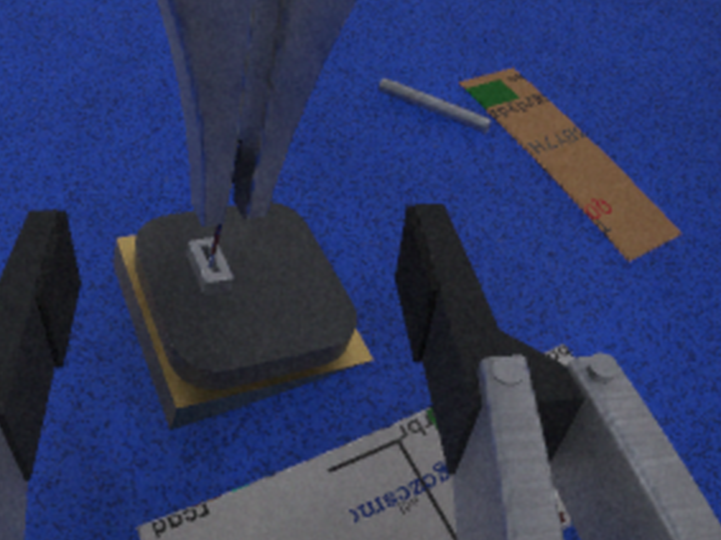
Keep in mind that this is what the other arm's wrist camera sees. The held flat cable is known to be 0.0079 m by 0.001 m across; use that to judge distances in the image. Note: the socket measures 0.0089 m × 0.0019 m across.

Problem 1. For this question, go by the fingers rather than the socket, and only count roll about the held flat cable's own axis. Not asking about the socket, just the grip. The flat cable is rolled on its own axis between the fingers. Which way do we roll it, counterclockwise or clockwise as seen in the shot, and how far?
Counterclockwise, 26°

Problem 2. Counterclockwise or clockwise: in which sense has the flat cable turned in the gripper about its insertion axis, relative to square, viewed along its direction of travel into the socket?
Clockwise

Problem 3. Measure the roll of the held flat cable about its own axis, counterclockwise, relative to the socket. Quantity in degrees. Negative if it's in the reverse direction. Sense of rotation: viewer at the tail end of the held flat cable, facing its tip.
-26

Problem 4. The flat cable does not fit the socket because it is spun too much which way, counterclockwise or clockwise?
clockwise

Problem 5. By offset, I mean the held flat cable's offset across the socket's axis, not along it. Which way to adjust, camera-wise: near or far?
Far.

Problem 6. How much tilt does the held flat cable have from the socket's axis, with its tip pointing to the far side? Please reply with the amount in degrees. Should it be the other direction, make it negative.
-1
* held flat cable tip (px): (212, 254)
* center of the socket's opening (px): (211, 258)
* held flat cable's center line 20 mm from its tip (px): (229, 186)
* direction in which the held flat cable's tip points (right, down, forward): [-0.20, 0.67, 0.71]
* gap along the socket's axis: 10.7 mm
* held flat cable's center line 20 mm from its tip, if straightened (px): (223, 186)
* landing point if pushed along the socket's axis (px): (206, 286)
